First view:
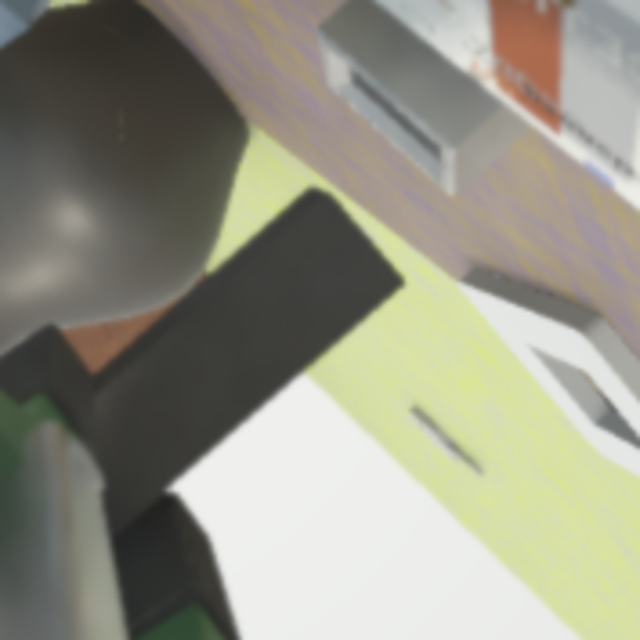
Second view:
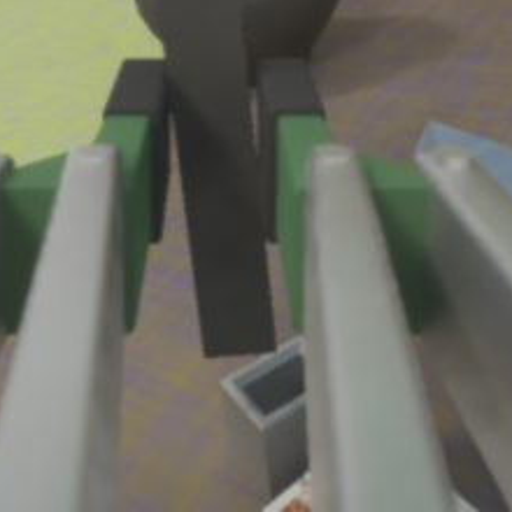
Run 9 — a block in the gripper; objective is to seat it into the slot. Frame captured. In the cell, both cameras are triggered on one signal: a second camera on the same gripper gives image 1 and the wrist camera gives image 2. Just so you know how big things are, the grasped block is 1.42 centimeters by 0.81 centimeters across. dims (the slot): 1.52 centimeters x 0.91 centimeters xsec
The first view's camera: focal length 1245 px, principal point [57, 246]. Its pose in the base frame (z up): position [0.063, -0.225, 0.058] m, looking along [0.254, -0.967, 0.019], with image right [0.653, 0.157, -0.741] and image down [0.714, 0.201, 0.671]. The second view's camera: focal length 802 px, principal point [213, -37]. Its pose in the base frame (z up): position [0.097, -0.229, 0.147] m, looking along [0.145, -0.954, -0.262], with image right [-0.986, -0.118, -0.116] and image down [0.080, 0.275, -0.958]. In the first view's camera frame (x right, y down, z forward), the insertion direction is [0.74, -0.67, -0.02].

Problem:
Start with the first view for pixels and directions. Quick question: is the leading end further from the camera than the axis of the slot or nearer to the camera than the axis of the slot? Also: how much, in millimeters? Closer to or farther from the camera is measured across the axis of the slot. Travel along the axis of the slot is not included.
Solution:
Nearer, 0.6 mm
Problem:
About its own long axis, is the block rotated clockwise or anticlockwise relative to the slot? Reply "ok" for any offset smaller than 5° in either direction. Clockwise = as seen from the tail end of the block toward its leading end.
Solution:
Clockwise
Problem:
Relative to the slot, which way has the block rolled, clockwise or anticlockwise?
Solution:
Clockwise
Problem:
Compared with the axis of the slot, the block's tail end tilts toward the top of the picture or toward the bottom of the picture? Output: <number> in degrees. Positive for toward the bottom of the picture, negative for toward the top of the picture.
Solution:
-1
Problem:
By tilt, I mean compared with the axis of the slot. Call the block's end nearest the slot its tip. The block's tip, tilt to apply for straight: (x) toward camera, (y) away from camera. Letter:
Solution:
y
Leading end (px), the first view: [359, 231]
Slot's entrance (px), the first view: [384, 115]
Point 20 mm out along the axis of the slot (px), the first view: [257, 230]
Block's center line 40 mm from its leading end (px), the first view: [101, 455]
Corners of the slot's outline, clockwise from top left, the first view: [335, 58], [430, 143], [431, 171], [341, 90]
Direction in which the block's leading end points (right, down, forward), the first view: [0.75, -0.66, -0.06]
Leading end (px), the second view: [240, 343]
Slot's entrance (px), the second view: [283, 377]
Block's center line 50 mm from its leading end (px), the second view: [212, 106]
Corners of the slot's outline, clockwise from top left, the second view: [240, 381], [299, 347], [326, 372], [266, 409]
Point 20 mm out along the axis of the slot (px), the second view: [274, 293]
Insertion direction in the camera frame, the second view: [0.12, 0.96, 0.26]
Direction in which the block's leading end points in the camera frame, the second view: [0.11, 0.97, 0.22]
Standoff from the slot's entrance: 11.5 mm
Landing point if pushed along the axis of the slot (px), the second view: [246, 391]
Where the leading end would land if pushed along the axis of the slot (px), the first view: [433, 165]
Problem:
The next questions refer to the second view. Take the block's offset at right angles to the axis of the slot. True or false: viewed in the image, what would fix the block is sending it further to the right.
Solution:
True
